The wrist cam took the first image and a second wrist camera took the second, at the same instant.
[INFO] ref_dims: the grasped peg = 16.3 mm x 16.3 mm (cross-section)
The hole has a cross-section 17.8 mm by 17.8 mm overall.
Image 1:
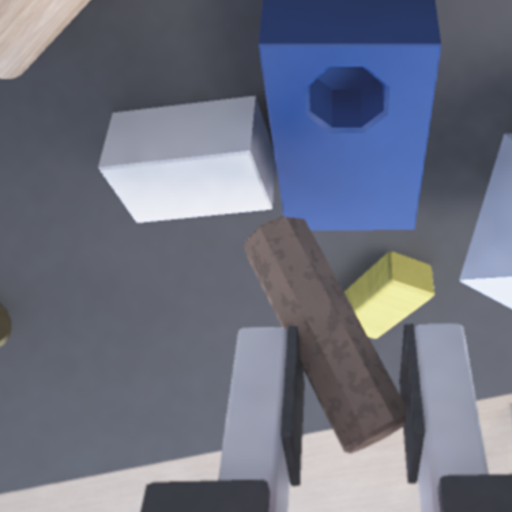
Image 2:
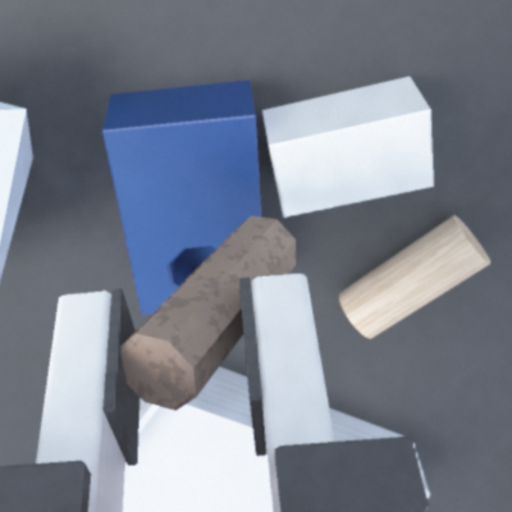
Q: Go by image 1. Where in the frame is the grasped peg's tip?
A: (273,234)

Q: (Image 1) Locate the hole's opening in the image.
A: (346,101)

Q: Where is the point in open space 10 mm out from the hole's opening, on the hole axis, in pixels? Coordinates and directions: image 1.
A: (347,131)

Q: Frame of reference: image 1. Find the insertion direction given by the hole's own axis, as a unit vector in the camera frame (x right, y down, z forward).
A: [-0.02, -0.86, 0.51]

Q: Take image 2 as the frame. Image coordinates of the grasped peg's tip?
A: (266,245)

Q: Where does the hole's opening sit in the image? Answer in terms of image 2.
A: (201,273)

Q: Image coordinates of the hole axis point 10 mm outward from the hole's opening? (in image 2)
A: (201,295)

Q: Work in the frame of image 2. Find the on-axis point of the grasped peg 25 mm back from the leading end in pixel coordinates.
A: (224,293)

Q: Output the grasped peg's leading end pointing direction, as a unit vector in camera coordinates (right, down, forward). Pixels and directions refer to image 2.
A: [0.45, -0.45, 0.77]

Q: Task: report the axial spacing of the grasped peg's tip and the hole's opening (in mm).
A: 20.8 mm

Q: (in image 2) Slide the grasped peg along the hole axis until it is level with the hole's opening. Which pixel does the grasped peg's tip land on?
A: (259,200)

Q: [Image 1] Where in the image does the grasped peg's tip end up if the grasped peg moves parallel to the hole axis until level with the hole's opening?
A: (277,172)

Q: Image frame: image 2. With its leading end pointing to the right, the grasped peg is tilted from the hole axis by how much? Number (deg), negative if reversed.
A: 26

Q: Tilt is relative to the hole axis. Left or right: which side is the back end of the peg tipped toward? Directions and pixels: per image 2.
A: Left

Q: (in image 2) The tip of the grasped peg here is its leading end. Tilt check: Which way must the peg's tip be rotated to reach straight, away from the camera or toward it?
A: The tip must be rotated 10° toward the camera.

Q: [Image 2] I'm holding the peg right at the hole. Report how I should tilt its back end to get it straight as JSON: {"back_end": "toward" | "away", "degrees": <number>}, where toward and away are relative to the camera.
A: {"back_end": "away", "degrees": 10}

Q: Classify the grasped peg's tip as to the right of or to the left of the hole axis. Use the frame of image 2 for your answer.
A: right

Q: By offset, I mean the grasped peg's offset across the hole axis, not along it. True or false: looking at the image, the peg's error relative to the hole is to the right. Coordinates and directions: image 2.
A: True

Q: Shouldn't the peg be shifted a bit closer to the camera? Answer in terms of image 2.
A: No

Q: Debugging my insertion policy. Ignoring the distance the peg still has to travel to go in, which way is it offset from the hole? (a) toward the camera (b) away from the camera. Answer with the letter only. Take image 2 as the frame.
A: a
